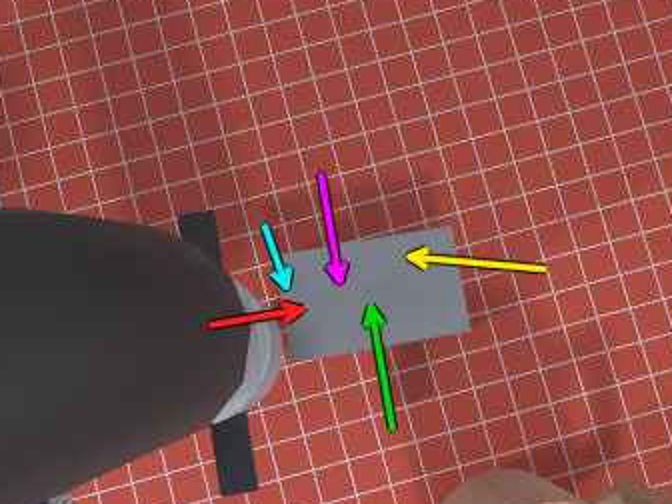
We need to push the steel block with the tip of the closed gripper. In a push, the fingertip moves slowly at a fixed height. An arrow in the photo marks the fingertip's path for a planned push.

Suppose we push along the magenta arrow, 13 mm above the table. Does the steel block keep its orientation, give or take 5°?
No
